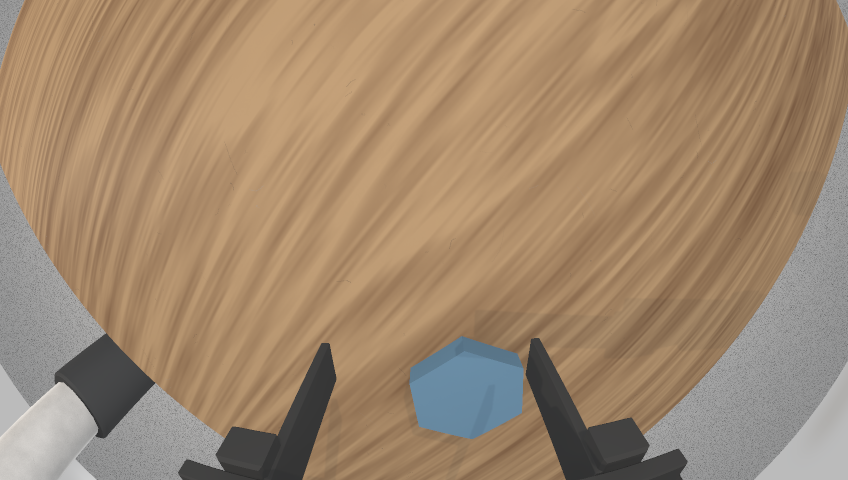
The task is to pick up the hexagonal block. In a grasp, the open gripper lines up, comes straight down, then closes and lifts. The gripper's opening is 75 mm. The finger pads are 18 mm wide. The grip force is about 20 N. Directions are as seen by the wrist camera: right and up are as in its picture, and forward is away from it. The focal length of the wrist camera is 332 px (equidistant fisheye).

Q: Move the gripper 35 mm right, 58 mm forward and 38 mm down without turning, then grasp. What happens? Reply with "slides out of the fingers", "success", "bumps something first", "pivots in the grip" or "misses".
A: bumps something first

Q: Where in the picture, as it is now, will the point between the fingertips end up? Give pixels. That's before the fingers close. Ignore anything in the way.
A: (489, 386)

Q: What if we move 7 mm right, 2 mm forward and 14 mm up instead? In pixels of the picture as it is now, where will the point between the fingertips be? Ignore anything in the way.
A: (449, 326)

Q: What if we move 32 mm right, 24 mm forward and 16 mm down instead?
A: (498, 374)
